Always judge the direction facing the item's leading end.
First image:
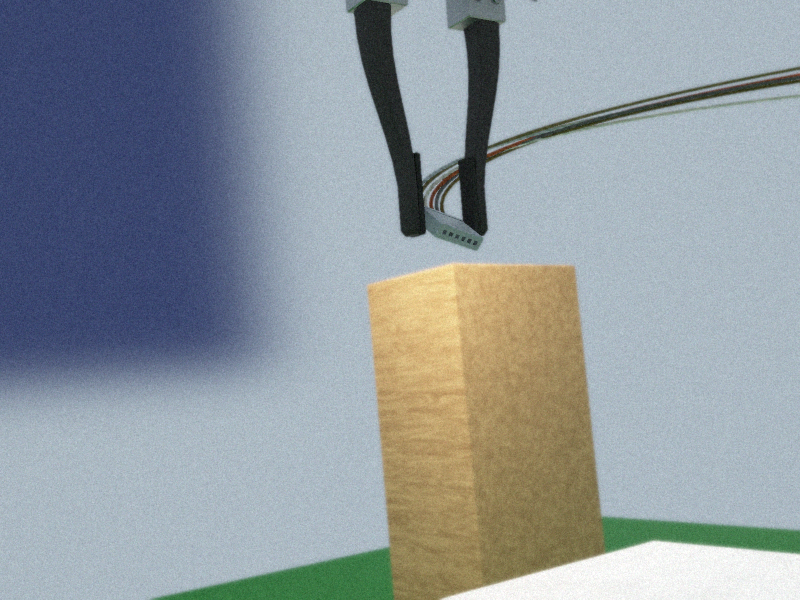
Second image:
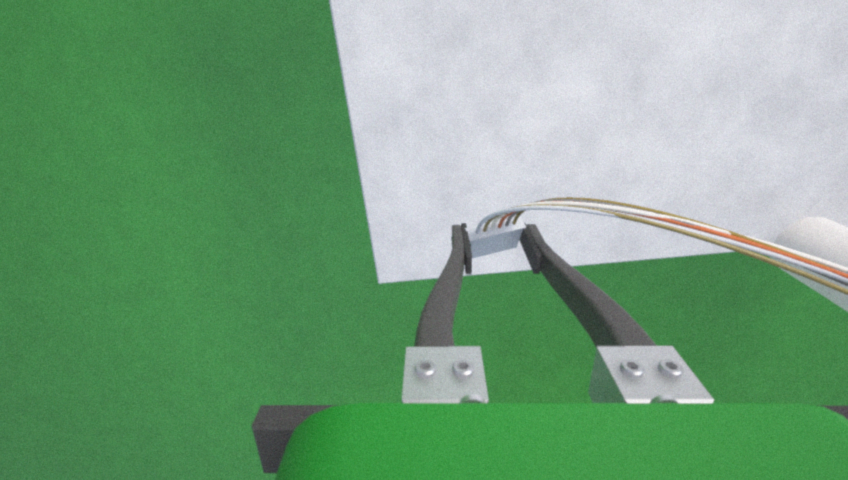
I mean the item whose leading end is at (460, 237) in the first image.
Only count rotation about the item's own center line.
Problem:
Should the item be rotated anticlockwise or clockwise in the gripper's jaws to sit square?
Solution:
Anticlockwise
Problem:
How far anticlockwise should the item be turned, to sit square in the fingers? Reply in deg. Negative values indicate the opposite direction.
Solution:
15
